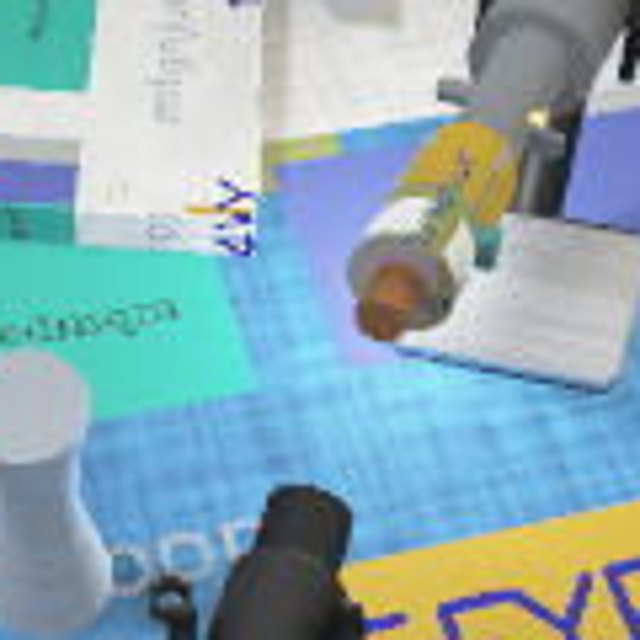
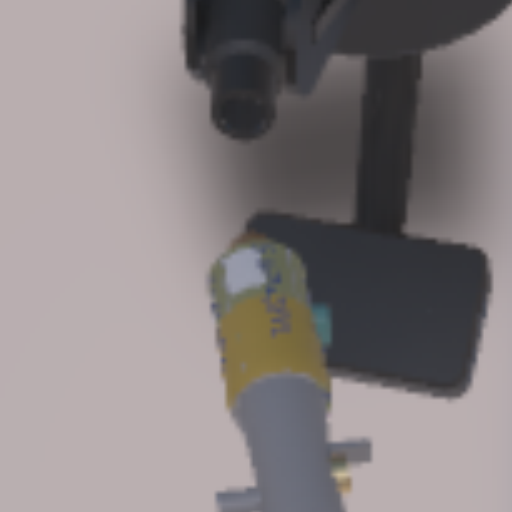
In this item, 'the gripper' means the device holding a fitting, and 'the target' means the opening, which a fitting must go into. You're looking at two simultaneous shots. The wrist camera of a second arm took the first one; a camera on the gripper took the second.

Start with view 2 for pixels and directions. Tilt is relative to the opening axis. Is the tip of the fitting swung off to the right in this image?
No.

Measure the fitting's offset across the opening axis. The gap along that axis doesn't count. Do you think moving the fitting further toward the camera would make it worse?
No

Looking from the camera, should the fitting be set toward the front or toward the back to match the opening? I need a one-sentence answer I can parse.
It should be set toward the front.

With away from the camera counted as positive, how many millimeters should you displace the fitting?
-3.2 mm

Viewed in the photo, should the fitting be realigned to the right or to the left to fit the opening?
Left

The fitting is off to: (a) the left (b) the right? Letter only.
b

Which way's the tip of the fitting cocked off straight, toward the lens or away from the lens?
Away
